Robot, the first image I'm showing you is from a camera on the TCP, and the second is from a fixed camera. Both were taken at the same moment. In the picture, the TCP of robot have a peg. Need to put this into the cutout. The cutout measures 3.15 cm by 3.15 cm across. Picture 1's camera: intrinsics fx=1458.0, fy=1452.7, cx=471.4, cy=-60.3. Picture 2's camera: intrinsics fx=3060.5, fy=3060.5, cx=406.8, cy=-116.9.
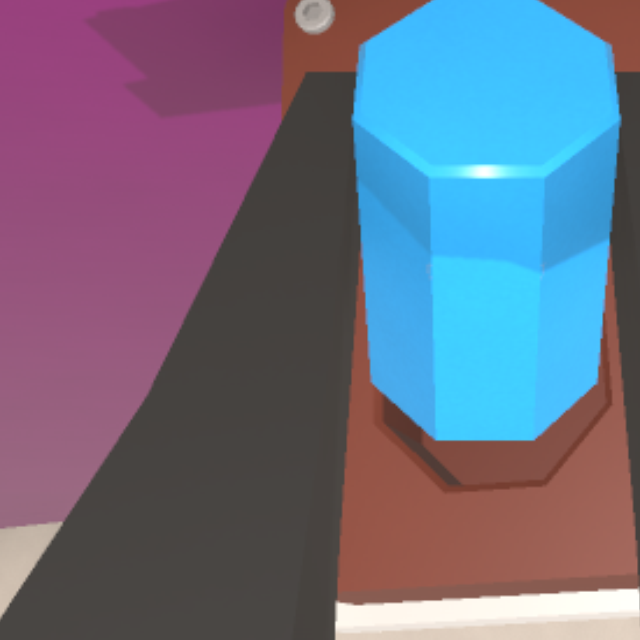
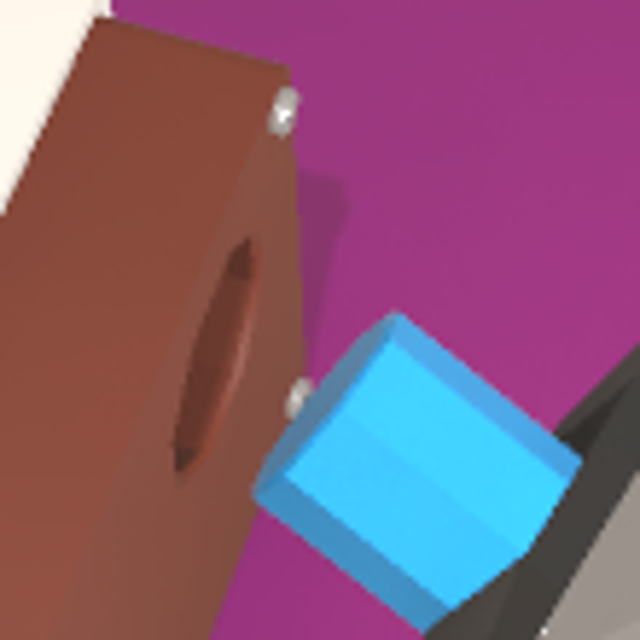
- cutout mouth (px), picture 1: [489, 362]
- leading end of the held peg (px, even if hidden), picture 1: [483, 347]
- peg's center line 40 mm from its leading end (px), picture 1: [485, 129]
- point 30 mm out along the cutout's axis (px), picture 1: [438, 314]
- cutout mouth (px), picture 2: [219, 357]
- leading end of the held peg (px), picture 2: [322, 400]
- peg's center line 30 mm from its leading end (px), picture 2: [498, 542]
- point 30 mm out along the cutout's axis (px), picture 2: [433, 420]
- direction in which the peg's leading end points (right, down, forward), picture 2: [-0.78, -0.63, -0.04]
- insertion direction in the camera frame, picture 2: [-0.95, -0.24, 0.18]
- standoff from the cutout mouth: 15 mm
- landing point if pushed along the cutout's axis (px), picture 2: [212, 369]
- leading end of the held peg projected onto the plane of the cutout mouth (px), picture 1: [507, 370]

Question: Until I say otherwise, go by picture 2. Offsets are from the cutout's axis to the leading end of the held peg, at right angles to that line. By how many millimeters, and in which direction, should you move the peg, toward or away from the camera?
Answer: 2 mm away from the camera

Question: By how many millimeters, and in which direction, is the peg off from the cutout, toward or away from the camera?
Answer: 2 mm toward the camera

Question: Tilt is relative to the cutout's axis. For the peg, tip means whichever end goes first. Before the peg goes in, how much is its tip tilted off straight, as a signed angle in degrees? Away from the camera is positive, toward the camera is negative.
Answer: -17°

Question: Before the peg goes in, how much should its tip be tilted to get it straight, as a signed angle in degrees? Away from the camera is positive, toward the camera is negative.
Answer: +17°

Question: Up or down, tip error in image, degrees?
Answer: Up 22°

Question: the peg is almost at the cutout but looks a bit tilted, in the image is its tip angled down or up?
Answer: its tip is angled up.

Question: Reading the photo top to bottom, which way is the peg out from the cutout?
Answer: Toward the bottom

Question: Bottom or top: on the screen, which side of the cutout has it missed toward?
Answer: bottom

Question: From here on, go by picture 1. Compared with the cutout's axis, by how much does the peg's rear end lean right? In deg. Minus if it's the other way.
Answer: 11

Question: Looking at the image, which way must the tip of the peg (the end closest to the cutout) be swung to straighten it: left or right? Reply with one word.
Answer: right

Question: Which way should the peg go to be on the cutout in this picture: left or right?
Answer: left

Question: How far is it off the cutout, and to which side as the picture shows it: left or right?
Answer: 3 mm to the right

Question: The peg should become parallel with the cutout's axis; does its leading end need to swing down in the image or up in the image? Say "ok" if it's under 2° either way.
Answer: up

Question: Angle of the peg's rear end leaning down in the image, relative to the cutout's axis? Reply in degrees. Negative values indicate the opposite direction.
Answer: -25
